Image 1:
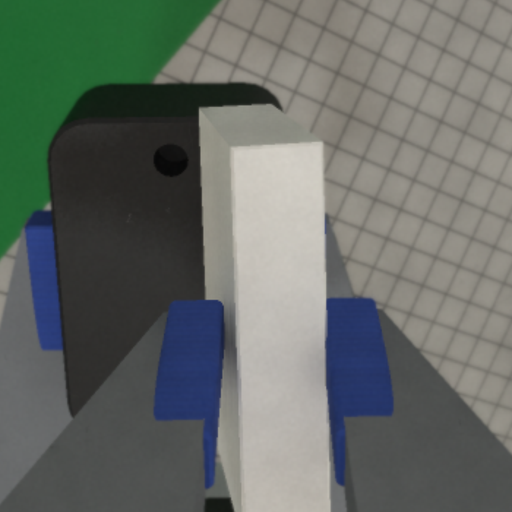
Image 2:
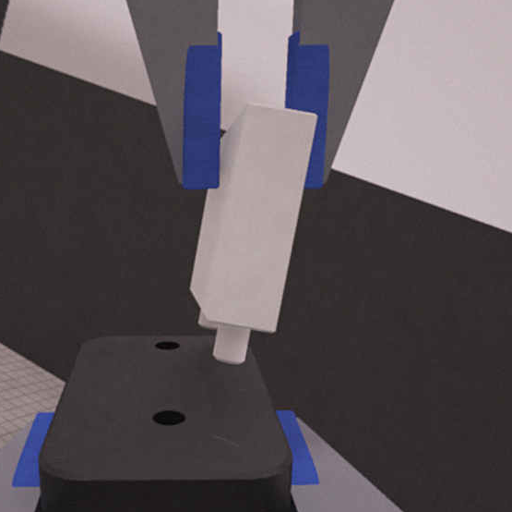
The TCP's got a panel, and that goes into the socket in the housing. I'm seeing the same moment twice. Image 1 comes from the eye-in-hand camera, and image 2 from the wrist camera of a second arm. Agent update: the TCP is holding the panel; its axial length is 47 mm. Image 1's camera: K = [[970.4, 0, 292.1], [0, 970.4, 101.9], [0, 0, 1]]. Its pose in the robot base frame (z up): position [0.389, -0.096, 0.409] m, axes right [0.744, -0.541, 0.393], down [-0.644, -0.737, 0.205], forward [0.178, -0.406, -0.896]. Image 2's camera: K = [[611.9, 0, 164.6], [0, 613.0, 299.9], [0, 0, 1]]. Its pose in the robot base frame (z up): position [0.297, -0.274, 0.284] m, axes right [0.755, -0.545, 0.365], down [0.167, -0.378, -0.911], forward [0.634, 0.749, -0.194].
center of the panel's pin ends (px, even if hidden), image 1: [233, 250]
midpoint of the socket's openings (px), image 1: [175, 259]
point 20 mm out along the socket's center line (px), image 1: [164, 312]
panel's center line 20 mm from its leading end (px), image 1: [251, 285]
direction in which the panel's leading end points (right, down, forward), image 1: [-0.20, -0.13, 0.97]
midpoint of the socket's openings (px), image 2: [168, 376]
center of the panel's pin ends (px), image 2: [217, 341]
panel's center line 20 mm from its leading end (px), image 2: [234, 253]
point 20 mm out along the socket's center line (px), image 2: [167, 289]
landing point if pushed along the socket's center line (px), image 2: [217, 368]
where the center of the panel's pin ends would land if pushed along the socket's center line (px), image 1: [234, 235]

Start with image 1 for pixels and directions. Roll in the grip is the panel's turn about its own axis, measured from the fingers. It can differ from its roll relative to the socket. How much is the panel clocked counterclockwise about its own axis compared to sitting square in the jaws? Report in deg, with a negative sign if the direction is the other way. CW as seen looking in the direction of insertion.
0.8

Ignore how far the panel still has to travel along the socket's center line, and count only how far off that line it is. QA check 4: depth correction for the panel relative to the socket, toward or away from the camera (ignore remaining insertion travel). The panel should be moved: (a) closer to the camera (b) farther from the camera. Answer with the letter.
b

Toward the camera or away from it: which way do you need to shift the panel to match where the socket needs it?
Away

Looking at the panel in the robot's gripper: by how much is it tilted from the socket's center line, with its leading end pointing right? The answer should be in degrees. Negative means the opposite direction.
-8.6

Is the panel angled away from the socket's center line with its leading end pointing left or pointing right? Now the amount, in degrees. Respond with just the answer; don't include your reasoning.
8.6° left

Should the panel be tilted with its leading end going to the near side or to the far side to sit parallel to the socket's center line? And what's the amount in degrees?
10.9° to the near side

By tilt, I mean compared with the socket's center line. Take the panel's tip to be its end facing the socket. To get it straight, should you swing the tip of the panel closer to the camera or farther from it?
closer
